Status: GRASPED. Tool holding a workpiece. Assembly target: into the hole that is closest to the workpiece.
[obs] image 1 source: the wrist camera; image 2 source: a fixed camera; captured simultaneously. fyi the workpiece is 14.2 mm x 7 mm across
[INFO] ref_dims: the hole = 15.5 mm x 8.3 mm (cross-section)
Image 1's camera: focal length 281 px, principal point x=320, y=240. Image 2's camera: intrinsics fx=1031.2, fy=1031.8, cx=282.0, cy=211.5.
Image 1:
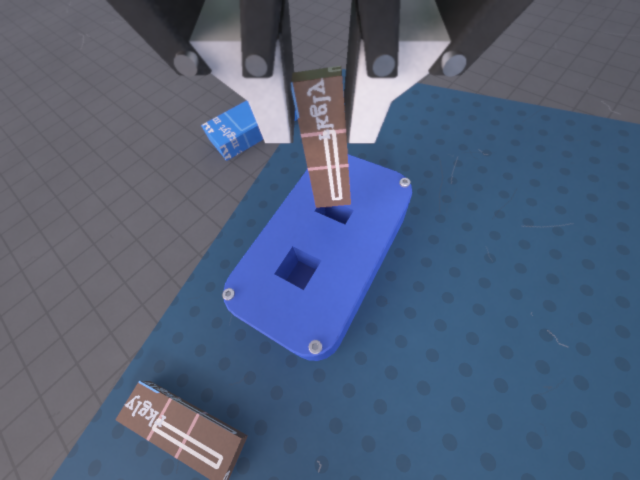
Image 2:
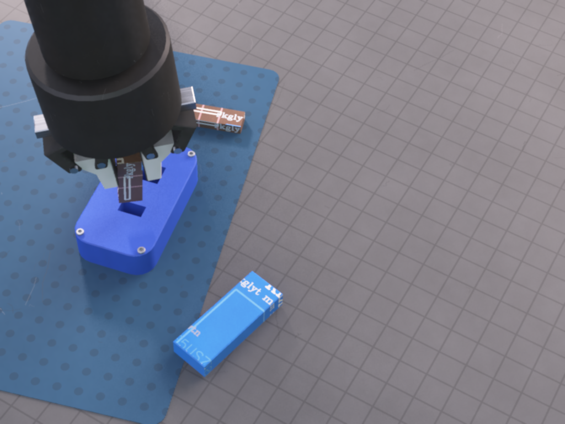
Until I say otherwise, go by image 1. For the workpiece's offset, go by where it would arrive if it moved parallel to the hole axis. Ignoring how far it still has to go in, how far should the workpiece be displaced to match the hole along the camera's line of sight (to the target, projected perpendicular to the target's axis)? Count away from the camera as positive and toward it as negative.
+1.4 mm
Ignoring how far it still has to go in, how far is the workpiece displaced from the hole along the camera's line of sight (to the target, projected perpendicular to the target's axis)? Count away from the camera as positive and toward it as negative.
-1.4 mm
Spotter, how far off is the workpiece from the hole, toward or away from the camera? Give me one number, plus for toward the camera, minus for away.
+1.4 mm
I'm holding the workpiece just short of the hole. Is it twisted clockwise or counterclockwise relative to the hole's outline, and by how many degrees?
Counterclockwise, 30 degrees.
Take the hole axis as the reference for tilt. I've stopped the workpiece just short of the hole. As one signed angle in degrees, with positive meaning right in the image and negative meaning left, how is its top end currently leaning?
-2°
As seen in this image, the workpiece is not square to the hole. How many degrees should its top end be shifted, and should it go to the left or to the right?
2 degrees, to the right
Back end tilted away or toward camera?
away
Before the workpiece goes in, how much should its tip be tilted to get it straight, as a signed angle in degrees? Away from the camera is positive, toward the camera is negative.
+12°
